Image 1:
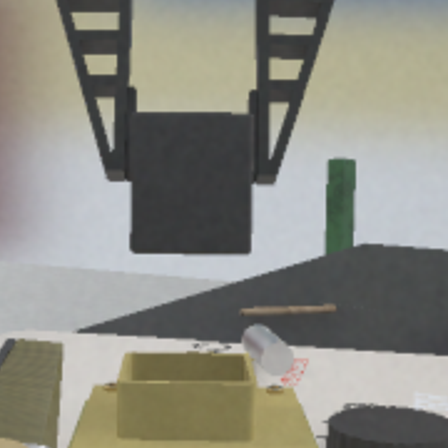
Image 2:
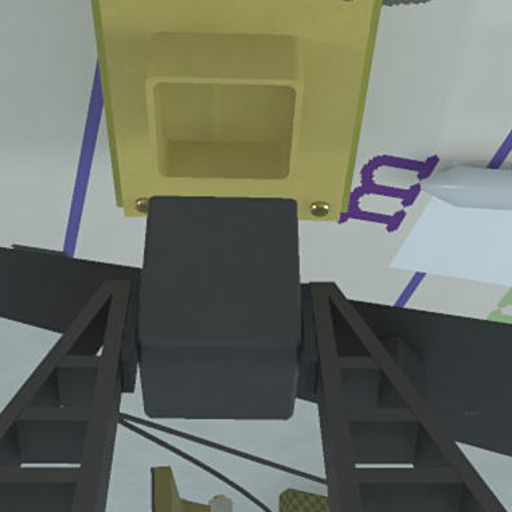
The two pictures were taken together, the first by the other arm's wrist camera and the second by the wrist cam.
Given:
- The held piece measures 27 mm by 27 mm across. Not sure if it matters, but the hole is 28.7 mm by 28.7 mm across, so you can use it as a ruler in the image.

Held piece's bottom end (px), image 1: [190, 247]
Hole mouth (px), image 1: [187, 366]
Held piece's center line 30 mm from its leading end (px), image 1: [192, 119]
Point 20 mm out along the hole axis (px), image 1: [188, 283]
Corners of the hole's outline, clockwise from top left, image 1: [130, 352], [244, 354], [251, 382], [123, 380]
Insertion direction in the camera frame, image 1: [0.00, 0.98, 0.20]
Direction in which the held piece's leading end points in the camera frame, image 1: [0.00, 0.98, 0.20]
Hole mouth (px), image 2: [224, 133]
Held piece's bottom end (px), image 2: [222, 238]
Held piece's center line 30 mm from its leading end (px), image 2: [219, 377]
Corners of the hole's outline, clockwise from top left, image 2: [152, 82], [296, 85], [288, 179], [159, 177]
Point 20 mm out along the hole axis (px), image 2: [222, 207]
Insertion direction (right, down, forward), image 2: [0.00, -0.78, 0.63]
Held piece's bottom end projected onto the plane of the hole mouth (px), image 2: [225, 131]
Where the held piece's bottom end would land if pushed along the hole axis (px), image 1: [188, 366]

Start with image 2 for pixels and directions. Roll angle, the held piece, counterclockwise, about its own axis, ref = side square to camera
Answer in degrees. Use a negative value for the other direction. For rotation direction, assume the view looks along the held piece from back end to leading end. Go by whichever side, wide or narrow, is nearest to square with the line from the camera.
1

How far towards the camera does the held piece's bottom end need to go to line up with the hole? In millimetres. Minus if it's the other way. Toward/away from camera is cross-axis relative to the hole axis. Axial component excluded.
-0.7

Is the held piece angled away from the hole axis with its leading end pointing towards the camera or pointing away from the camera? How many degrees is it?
0°

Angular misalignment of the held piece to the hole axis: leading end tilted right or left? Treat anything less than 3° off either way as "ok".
ok

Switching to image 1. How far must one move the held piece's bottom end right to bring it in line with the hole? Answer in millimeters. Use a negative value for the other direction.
-0.3
